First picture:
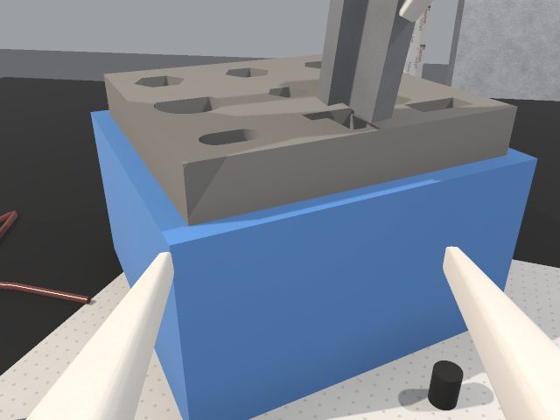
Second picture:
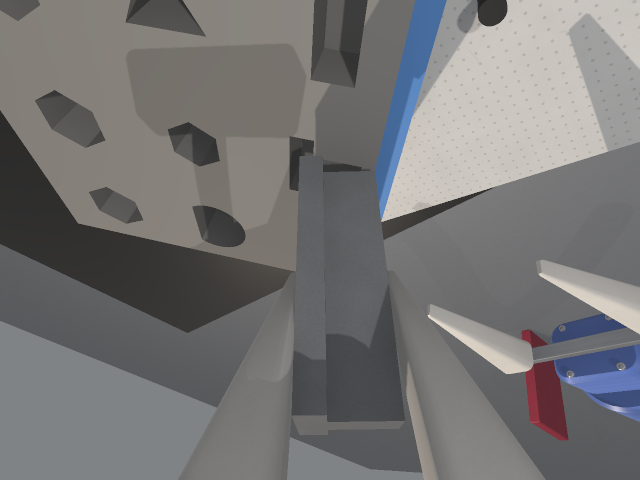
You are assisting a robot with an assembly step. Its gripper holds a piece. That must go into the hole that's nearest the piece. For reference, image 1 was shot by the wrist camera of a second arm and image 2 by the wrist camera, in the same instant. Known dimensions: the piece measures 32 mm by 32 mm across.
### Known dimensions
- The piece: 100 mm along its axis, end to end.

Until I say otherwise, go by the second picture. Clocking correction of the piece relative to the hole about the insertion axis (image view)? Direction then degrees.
CW 5 deg
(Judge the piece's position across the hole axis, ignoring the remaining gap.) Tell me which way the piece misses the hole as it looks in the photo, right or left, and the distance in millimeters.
Right, 7.3 millimeters
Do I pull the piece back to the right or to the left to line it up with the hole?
left
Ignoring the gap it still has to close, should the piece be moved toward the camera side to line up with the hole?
No
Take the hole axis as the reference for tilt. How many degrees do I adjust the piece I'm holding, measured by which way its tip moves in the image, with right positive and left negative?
13°
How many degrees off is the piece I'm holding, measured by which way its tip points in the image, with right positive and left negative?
-13°
